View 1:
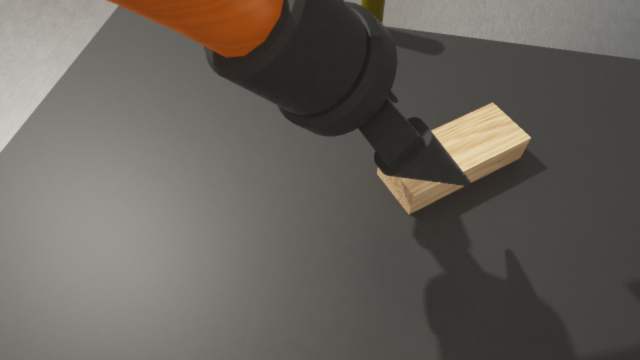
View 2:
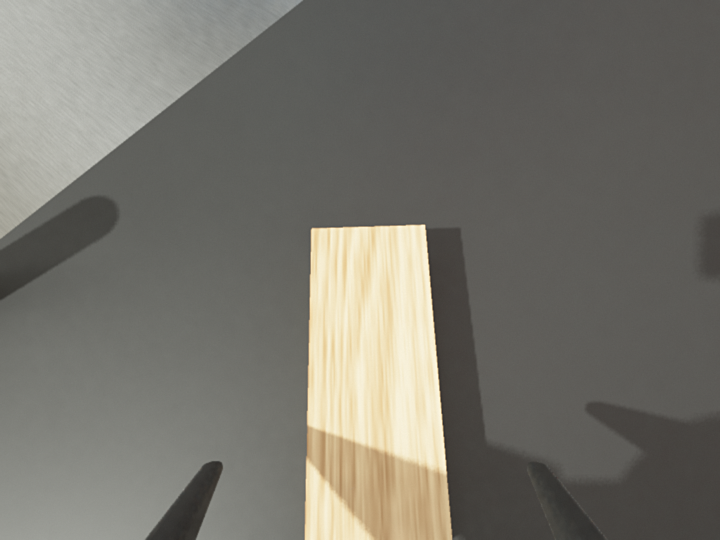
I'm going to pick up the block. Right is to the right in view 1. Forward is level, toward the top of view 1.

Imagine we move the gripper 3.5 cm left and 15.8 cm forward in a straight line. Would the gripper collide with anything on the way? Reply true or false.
false
